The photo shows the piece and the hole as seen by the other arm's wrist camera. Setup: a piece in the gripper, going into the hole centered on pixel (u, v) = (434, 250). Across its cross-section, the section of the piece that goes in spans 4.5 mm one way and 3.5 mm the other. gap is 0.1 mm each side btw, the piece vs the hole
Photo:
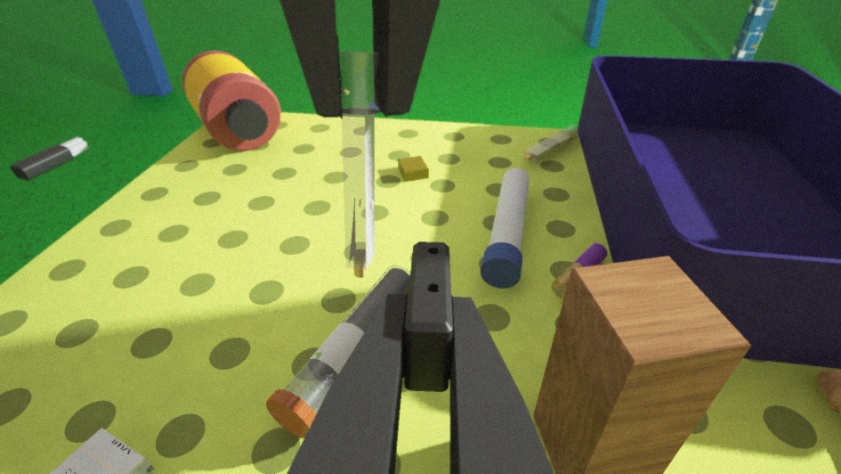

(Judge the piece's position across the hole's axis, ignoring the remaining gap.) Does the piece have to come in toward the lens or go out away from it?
out
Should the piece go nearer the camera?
No
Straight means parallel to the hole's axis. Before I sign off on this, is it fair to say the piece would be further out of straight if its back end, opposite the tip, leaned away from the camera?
Yes
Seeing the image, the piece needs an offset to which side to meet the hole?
The right
